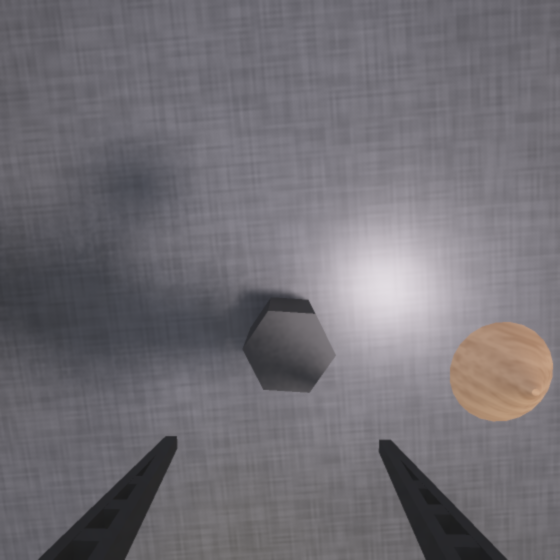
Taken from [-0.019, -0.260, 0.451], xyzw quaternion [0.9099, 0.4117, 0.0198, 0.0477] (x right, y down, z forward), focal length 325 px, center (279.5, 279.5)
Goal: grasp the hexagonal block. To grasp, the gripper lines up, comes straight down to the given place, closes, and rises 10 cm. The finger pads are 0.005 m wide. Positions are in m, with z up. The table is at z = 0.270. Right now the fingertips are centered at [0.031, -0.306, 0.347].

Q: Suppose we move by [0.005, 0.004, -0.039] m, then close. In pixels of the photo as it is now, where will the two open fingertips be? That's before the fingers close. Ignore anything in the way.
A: [218, 394] and [368, 396]

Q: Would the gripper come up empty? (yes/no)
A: yes
